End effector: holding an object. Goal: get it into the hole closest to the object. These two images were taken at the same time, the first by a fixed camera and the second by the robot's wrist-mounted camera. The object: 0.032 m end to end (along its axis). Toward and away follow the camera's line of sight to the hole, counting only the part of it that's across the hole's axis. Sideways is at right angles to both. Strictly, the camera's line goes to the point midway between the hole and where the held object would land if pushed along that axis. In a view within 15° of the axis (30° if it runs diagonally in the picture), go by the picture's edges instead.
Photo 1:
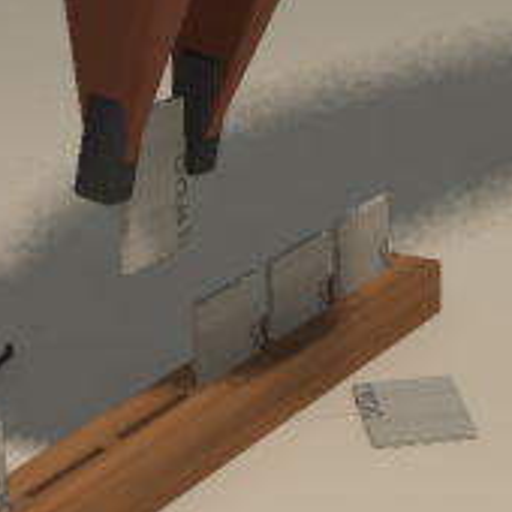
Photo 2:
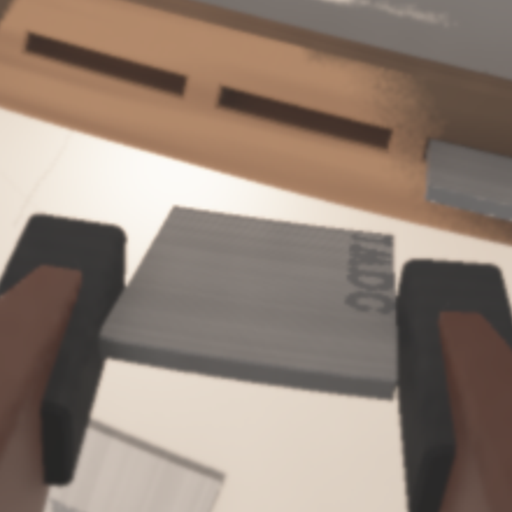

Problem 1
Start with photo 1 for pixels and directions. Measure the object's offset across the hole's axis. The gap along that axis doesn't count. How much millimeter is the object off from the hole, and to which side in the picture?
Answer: 3.8 mm to the right

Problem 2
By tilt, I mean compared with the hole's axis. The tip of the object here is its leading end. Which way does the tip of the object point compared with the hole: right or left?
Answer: Left

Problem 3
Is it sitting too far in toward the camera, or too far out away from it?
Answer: Too far out away from it

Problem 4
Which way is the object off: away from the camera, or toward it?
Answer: away

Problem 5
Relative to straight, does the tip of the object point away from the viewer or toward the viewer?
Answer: toward

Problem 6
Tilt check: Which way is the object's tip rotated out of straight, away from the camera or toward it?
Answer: The tip is rotated 3° toward the camera.

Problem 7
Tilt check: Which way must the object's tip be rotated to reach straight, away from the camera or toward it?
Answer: The tip must be rotated 3° away from the camera.
